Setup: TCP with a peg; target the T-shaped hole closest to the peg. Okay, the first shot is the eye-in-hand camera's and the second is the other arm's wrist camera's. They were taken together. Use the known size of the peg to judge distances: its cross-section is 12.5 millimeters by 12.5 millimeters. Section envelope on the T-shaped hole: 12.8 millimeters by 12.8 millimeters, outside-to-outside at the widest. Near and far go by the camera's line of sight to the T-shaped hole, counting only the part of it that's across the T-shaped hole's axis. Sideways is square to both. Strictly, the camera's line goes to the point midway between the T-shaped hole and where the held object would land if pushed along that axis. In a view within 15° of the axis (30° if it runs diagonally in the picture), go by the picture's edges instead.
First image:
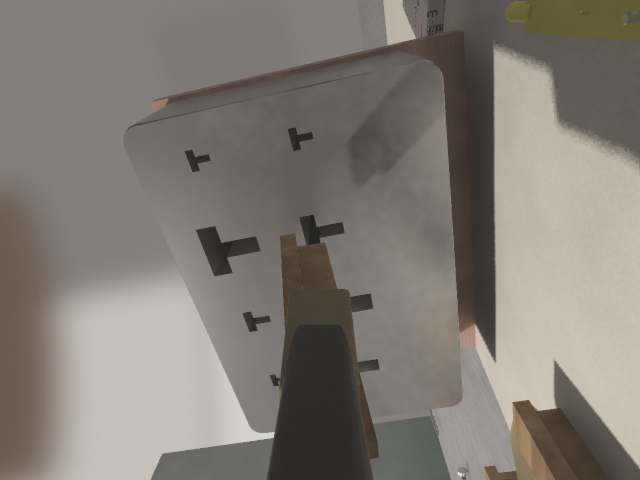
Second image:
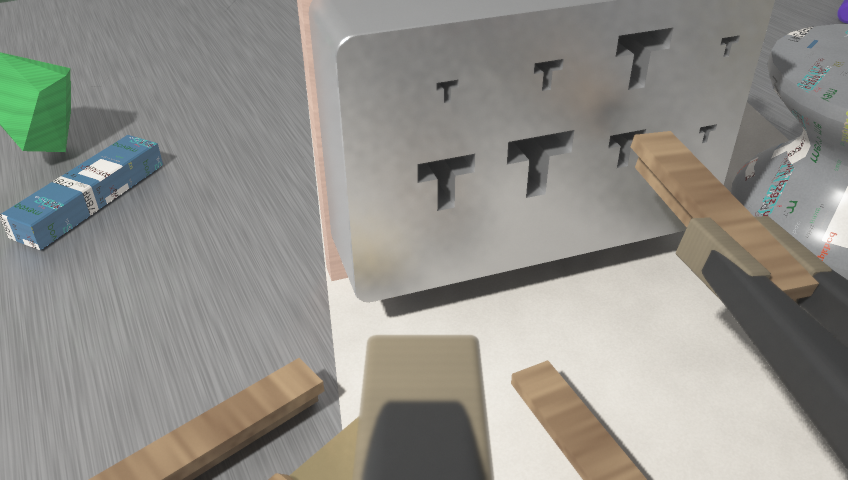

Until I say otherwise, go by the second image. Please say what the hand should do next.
Tilt the peg's rear end 4° up in the image and 5° towards the camera, pivoting on its leading end. Roll it 5° counterclockwise, as seen from its rear end. Move the peg 4.2 mm down in the image and 3.9 mm away from the camera. Then push it straight in.
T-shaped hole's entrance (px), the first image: (323, 231)
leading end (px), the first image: (304, 251)
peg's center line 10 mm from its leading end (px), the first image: (307, 268)
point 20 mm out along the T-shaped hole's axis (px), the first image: (324, 265)
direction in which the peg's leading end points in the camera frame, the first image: [-0.11, -0.45, 0.88]
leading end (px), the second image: (646, 150)
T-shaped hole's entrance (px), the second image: (625, 150)
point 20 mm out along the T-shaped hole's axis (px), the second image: (660, 182)
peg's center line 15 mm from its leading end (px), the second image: (673, 180)
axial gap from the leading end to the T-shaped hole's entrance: 10.4 mm
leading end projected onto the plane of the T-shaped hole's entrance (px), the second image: (628, 134)
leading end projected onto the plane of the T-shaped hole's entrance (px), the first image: (305, 234)
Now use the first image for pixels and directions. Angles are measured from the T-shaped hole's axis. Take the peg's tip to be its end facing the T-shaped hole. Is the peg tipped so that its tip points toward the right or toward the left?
Its tip points toward the left.
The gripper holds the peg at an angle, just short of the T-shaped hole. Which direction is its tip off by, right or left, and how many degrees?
Left, 6 degrees
